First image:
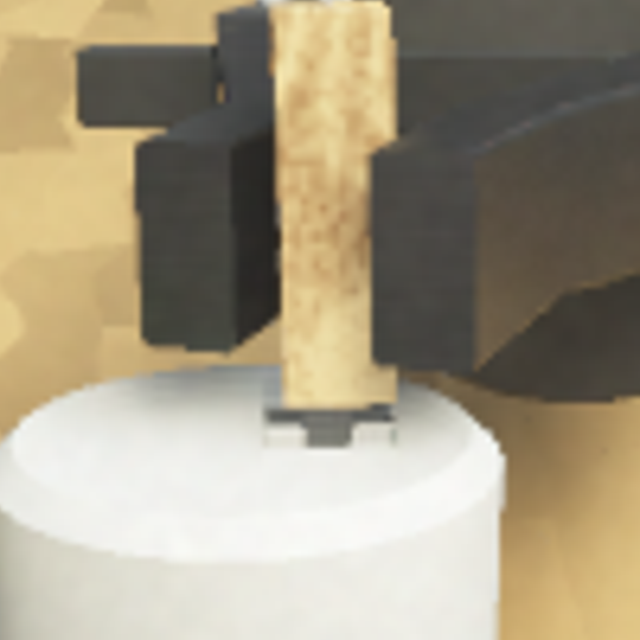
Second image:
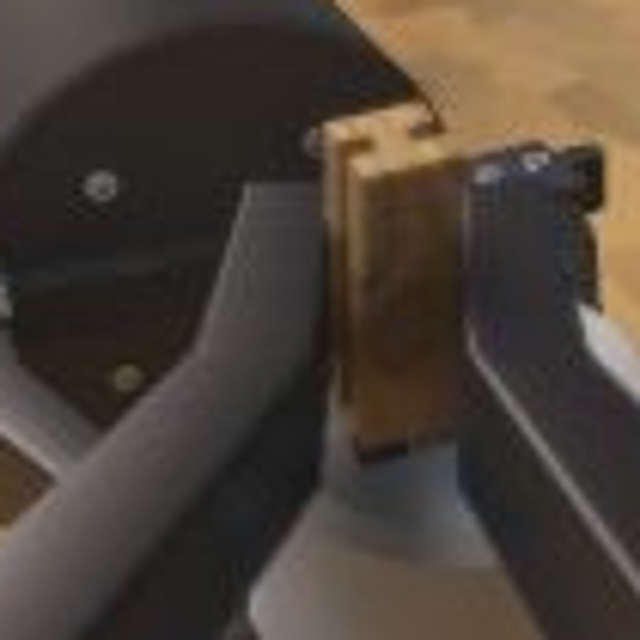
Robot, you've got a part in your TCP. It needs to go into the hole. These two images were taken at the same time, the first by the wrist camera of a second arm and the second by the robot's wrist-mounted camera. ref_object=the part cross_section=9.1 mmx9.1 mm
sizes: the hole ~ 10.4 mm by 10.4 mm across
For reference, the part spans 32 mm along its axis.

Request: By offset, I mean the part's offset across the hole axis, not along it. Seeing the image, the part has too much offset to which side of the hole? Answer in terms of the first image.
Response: The right
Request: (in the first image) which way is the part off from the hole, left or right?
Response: right
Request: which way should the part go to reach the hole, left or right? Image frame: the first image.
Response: left
